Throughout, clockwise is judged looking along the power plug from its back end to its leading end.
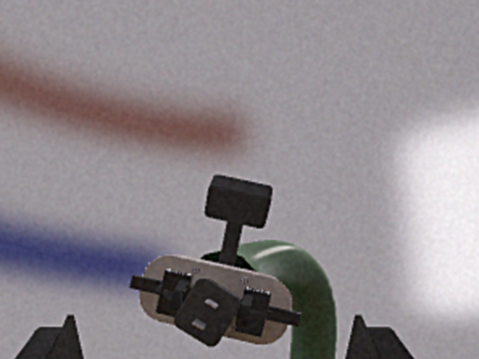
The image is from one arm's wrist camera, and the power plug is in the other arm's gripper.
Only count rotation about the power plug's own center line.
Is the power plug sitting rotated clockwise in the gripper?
no
